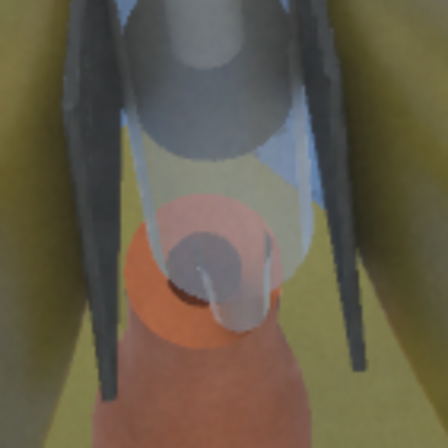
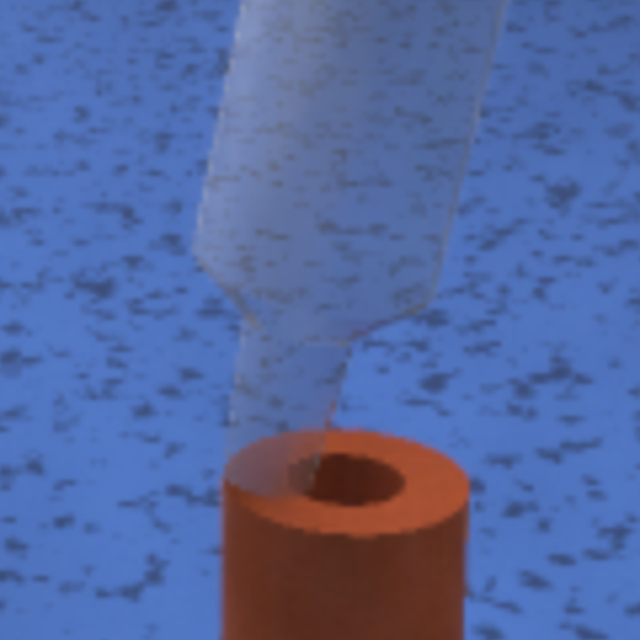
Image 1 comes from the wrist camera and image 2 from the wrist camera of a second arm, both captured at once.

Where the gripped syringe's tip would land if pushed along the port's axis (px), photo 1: (240, 306)
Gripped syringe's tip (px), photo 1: (240, 304)
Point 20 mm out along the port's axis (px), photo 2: (354, 110)
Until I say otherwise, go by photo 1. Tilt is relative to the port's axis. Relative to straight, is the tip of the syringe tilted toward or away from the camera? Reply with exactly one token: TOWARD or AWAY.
TOWARD
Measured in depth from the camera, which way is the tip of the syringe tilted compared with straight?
Toward the camera
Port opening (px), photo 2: (344, 479)
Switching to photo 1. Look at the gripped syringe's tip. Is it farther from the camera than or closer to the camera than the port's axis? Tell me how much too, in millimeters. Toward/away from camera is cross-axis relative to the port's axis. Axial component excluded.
Closer, 2.8 mm
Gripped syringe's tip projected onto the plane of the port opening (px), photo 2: (266, 485)
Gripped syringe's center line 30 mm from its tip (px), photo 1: (212, 86)
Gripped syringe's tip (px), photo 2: (266, 477)
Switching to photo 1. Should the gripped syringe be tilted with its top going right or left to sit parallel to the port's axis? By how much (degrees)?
Right, 5°
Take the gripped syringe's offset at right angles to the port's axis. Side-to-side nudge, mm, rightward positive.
-2.9 mm
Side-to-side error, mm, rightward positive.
2.9 mm
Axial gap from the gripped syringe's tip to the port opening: 0.5 mm
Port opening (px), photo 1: (203, 269)
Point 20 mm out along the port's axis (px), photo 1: (204, 171)
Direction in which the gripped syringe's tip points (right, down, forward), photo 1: [0.04, 0.68, 0.73]
